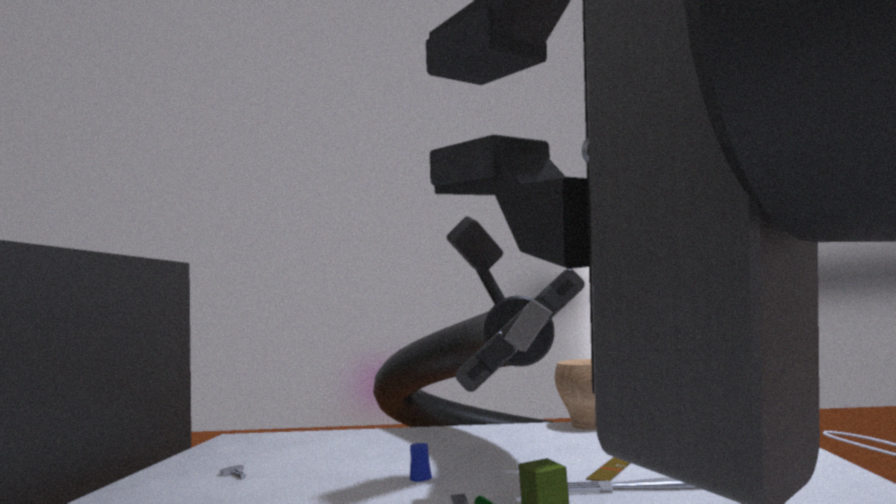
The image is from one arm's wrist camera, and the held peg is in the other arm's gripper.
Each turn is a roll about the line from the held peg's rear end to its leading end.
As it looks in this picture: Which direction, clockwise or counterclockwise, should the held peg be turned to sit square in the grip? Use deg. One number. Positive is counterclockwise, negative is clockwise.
-12

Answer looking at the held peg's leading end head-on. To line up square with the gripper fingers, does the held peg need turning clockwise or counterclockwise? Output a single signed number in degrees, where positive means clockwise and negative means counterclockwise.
12
